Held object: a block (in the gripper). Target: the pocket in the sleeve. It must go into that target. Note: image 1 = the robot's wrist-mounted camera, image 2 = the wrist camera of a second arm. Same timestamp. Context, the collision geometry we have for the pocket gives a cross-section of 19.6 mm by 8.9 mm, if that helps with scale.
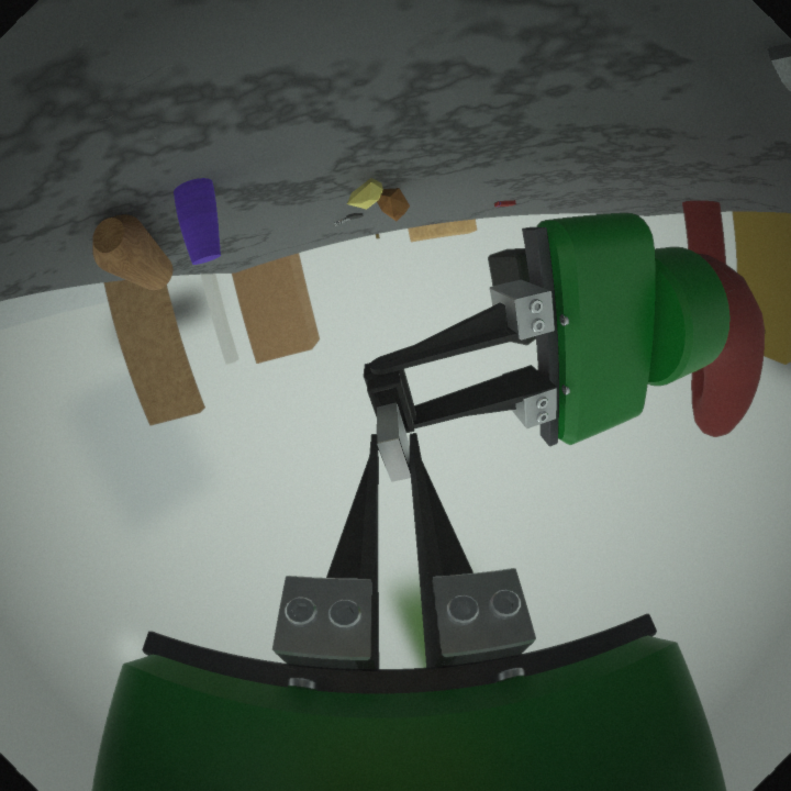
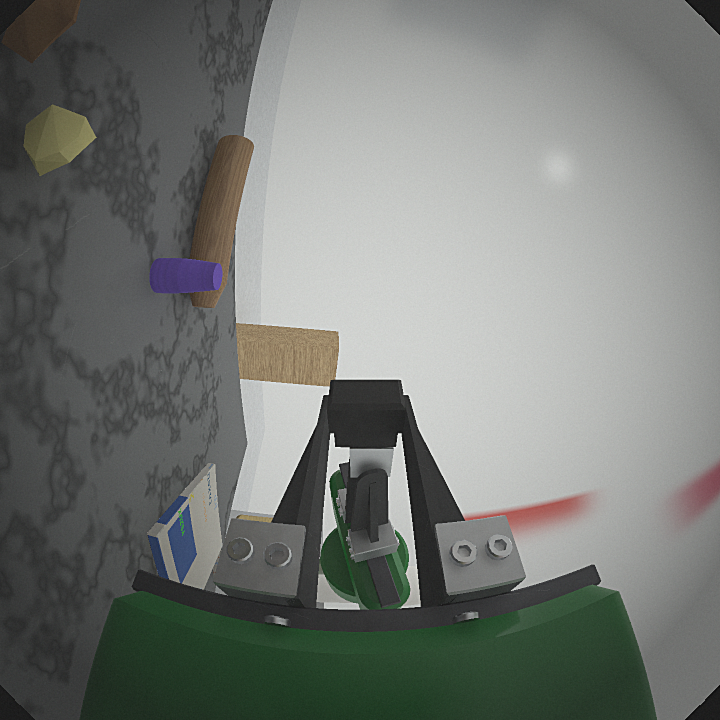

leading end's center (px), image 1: x=393, y=423
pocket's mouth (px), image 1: x=391, y=412
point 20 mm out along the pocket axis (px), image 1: x=393, y=443
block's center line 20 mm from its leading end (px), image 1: x=394, y=457
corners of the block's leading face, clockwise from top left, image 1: x=377, y=406, x=396, y=402, x=408, y=439, x=390, y=443
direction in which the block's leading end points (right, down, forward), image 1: [-0.03, -0.50, 0.87]
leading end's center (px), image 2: x=371, y=441
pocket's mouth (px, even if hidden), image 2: x=365, y=435
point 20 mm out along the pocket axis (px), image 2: x=364, y=463
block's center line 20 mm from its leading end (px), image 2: x=370, y=468
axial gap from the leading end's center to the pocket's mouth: 4.4 mm
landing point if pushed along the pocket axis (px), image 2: x=371, y=434
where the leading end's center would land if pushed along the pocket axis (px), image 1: x=392, y=417
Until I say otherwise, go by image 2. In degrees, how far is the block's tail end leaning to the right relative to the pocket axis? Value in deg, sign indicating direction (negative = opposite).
0
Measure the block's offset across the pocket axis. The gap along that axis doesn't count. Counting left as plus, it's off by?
-2.6 mm
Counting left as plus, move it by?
2.6 mm
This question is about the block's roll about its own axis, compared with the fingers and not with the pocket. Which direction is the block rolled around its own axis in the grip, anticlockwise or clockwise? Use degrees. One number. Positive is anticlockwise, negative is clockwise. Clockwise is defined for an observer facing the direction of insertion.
15
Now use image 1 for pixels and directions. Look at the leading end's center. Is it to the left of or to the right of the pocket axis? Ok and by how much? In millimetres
right, 0.4 mm
